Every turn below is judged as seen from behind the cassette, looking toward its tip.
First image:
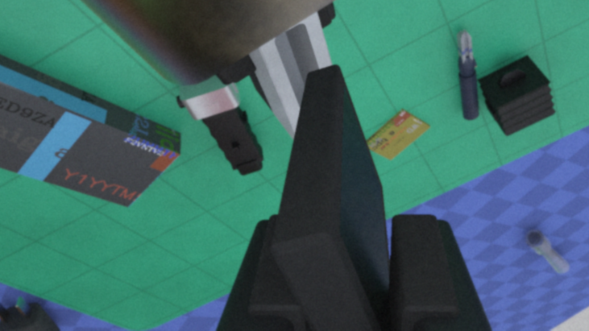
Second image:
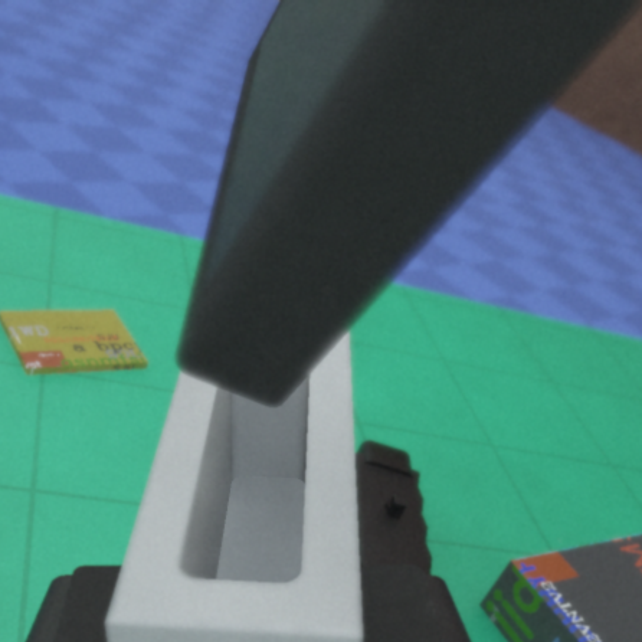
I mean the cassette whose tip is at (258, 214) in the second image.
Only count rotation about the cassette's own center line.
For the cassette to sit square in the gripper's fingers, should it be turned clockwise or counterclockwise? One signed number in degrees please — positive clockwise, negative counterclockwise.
17.4
